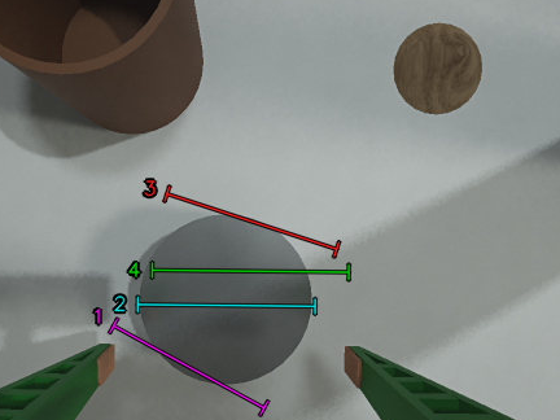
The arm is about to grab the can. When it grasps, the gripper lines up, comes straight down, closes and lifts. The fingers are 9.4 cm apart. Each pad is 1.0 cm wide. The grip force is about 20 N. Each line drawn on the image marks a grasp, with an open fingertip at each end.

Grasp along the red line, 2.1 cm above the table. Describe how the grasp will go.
It slips out as the fingers close.
